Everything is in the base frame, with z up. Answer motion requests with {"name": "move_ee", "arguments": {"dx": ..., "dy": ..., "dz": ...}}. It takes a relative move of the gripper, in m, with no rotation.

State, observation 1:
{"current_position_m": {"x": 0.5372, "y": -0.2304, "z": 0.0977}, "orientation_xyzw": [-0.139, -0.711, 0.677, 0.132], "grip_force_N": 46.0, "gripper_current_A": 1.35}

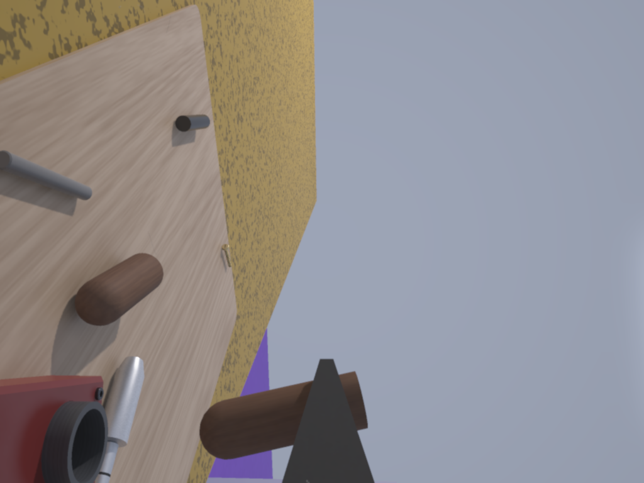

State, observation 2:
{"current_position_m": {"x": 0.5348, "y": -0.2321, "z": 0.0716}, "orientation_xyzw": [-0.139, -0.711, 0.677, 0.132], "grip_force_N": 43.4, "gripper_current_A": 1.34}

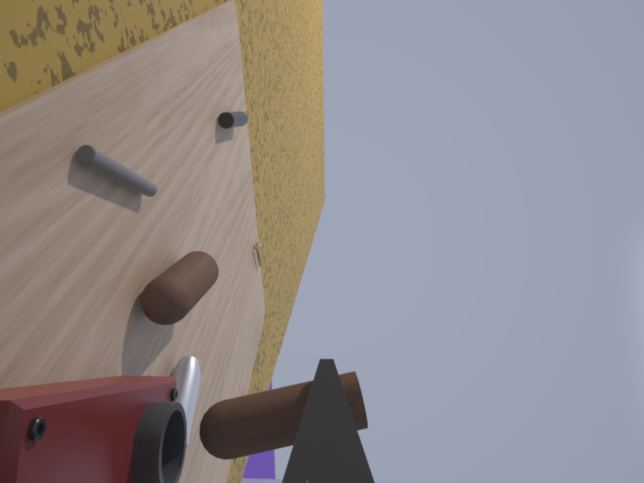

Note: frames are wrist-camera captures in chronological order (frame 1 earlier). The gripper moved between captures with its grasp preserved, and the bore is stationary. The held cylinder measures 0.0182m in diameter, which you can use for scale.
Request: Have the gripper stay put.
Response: {"name": "move_ee", "arguments": {"dx": 0.0000, "dy": 0.0000, "dz": 0.0000}}
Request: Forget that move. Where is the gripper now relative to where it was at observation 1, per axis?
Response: {"x": -0.0024, "y": -0.0017, "z": -0.0261}
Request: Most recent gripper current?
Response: 1.34 A
